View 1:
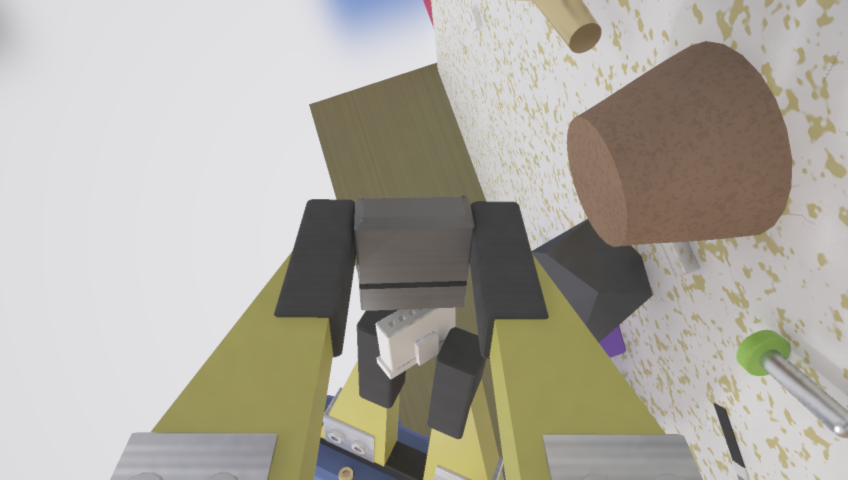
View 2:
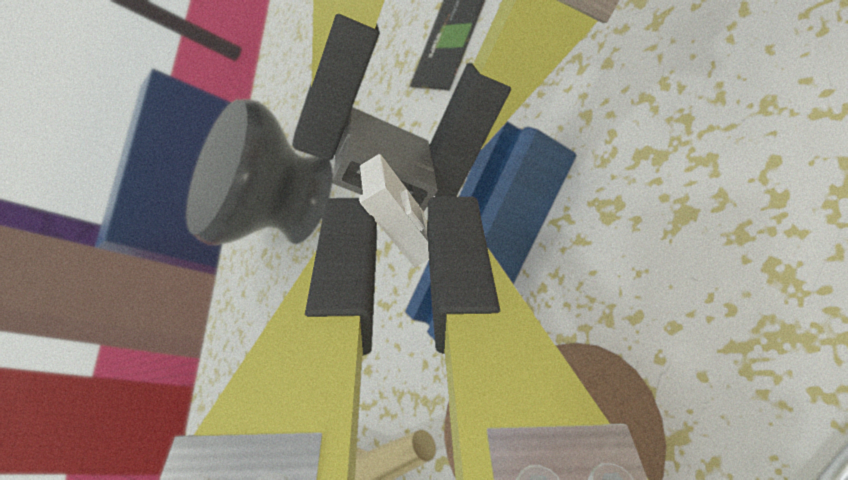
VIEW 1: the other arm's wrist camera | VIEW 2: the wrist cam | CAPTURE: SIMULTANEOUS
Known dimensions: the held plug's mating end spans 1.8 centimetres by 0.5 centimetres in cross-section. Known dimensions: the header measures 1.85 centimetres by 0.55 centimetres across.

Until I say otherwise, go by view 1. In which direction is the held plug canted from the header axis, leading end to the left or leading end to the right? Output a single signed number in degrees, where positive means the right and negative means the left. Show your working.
Leading end at [416, 309]
10 mm back along its center line: [418, 338]
If it were straight, that would be at [415, 337]
The difference has a component of 3.0 px to the right
At about 4.41 px/mm, that's 3.0 / 4.41 = 0.7 mm
Its rear end leans asin(0.7 / 10) = 4° that way, so its leading end points to the left
So: -4
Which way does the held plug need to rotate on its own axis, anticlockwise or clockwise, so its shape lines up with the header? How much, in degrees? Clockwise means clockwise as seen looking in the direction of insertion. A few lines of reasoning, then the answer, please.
Across its leading end, its midline runs from [381, 330] to [449, 290]
Matched to the header, that would run from [374, 313] to [458, 306]
So it's rolled about 32° clockwise
So: Anticlockwise, 32 degrees
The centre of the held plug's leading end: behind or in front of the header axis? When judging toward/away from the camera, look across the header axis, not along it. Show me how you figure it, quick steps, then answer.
View 1: leading end at [416, 309], header at [412, 293]
View 2: leading end at [393, 190], header at [385, 186]
Let g be the gap along the axis, d the offset away from view 1's camera, and s the offset to the right in view 1
s ≈ 1.0 mm
In view 1 it looks 3.5 mm out along the axis: 0.65 g - 0.76 d + 0.01 s = 3.5
In view 2 it looks 0.9 mm out along the axis: 0.53 g + 0.78 d + 0.33 s = 0.9
Solving: g = 3.5 mm, d = -1.6 mm
So: In front
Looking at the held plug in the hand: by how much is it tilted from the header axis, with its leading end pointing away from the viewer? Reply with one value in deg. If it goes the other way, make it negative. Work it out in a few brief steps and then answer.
Leading end at [416, 309]
10 mm back along its center line: [418, 338]
If it were straight, that would be at [415, 337]
The difference has a component of 0.8 px toward the viewer
At about 3.62 px/mm, that's 0.8 / 3.62 = 0.2 mm
Its rear end leans asin(0.2 / 10) = 1° that way, so its leading end points away from the viewer
So: 1
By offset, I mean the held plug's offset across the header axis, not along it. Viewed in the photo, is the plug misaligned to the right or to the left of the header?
Right
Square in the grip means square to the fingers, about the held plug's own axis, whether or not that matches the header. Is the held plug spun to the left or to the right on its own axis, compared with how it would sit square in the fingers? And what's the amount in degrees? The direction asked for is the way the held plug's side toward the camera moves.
Left, 31 degrees
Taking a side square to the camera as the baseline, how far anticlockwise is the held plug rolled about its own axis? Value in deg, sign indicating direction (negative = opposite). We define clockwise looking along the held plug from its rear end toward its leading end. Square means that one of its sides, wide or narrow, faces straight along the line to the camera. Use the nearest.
-32
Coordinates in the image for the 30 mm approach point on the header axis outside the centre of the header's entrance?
[410, 371]
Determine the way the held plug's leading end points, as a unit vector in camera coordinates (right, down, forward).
[-0.04, -0.74, -0.67]
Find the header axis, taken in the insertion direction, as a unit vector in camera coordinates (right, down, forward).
[0.03, -0.72, -0.69]
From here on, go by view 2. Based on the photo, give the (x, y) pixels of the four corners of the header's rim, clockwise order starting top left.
[350, 160], [429, 191], [417, 210], [340, 180]
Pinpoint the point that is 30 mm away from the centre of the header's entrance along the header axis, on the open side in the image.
[389, 279]
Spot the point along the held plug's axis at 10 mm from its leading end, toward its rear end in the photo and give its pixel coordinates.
[398, 217]
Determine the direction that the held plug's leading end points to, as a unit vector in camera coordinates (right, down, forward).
[-0.15, -0.61, 0.78]
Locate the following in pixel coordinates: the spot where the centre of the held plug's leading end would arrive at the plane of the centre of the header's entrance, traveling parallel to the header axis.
[392, 181]
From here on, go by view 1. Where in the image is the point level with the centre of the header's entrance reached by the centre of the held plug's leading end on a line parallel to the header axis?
[416, 299]
